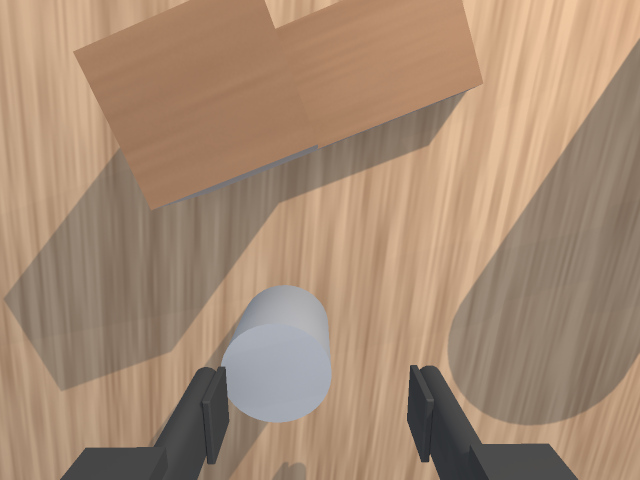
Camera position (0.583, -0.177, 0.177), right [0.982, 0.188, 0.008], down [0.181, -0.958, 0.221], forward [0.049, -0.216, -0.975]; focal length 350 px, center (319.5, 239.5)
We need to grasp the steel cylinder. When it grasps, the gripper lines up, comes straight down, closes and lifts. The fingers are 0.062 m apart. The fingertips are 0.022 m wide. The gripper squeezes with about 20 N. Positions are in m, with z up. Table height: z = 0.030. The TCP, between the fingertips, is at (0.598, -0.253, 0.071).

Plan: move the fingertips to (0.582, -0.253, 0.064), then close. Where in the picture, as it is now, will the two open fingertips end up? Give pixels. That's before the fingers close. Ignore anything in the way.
(188, 373) and (359, 371)

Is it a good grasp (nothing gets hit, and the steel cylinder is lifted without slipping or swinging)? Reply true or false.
true
